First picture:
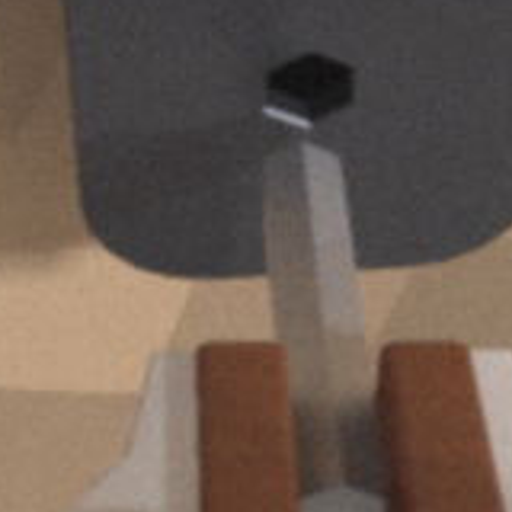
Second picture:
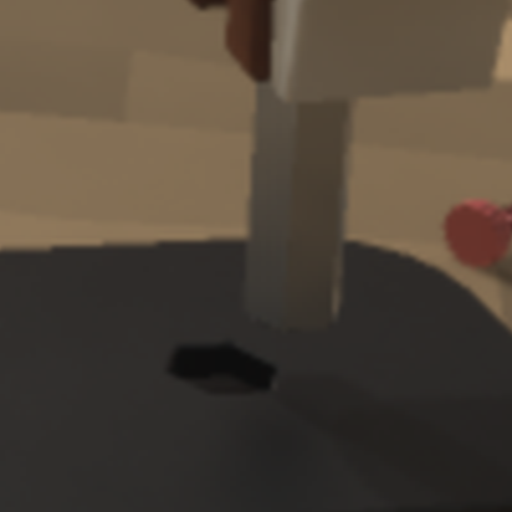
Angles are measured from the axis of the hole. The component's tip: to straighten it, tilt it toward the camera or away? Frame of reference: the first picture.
Toward, by 3°.

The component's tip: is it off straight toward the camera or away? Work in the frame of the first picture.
Away, by 3°.

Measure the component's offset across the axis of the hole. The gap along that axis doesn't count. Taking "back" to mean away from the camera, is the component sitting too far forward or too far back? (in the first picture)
too far back

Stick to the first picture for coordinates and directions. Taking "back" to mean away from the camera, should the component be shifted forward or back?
forward

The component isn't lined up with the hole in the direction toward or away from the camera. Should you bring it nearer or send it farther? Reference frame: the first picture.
Nearer

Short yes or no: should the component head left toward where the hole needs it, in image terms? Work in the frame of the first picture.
No

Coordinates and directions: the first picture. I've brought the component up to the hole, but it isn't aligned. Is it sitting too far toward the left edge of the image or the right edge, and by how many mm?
The left edge, 2.5 mm

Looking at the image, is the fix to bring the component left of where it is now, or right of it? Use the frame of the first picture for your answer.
The fix is to bring it right.

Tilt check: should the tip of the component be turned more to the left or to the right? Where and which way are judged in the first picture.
left

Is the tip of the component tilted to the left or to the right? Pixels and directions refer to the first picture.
The tip is tilted to the right.

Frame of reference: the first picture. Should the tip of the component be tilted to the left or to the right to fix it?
The tip should be tilted to the left.
